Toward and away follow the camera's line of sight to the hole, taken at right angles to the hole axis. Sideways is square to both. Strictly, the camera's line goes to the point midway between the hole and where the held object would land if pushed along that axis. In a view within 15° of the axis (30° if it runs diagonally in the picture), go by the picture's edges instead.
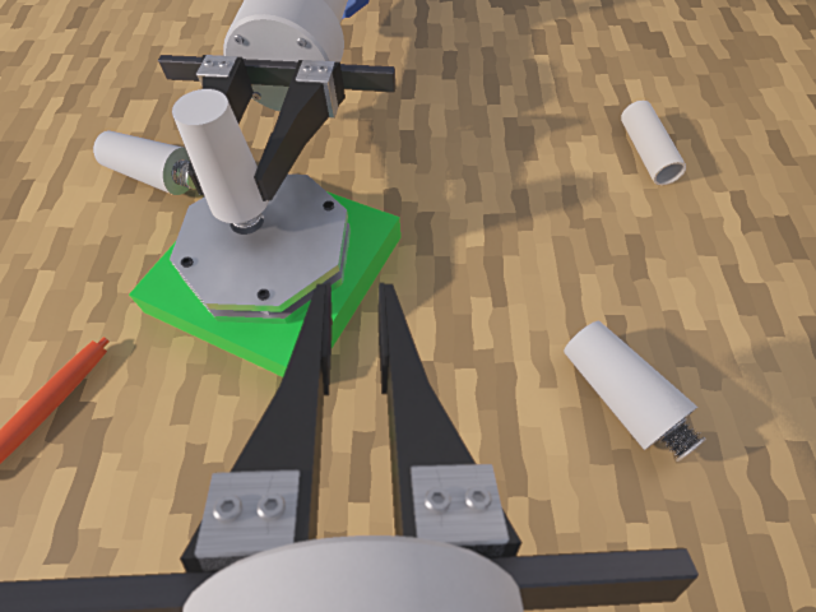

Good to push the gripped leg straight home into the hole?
No. Shift the gripped leg 0.7 mm left. Then push it straight in.

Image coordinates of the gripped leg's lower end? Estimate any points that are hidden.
(246, 216)

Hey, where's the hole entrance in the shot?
(247, 221)

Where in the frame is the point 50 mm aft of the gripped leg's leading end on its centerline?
(213, 138)

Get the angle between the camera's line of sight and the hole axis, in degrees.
44 degrees

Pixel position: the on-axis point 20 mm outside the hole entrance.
(235, 193)

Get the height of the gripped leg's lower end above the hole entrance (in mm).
3.1 mm

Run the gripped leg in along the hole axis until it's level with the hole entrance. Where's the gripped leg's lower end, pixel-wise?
(248, 220)
